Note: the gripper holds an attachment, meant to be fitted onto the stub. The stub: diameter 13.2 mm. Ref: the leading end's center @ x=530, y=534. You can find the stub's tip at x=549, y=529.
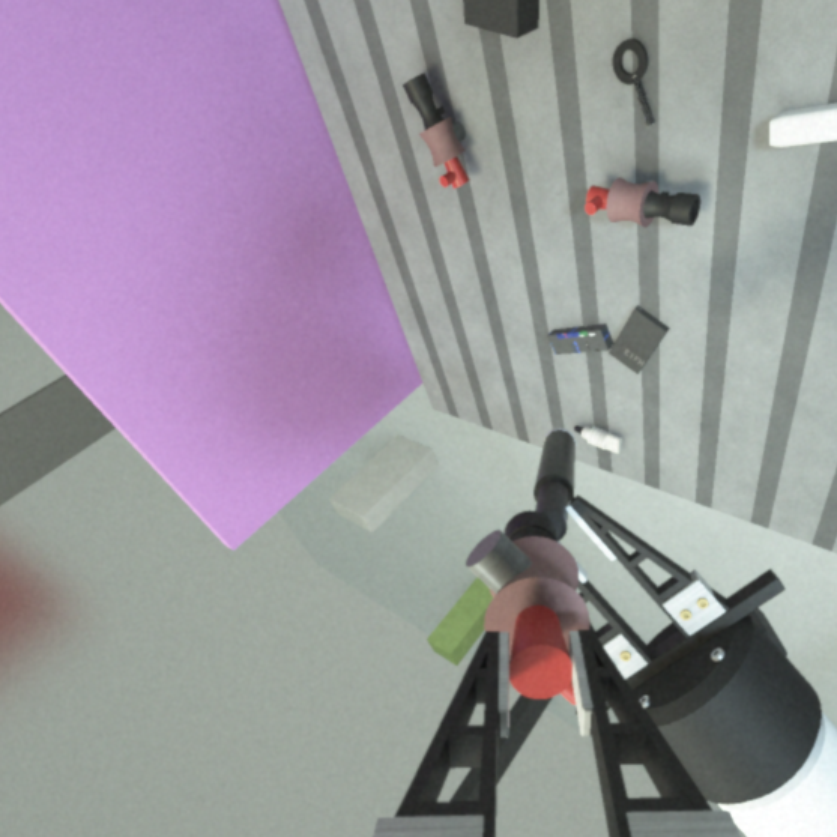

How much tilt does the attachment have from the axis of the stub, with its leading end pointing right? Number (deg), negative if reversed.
-7
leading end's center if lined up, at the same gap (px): x=548, y=533
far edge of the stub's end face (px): x=547, y=540
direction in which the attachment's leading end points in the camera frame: [-0.03, -0.34, 0.94]
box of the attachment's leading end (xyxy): [504, 510, 555, 557]
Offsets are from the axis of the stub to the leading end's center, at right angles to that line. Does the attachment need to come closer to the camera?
Yes.
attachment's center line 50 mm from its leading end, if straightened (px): x=515, y=609
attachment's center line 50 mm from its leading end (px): x=535, y=609
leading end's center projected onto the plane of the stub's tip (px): x=530, y=529
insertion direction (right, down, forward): [0.09, -0.34, 0.94]
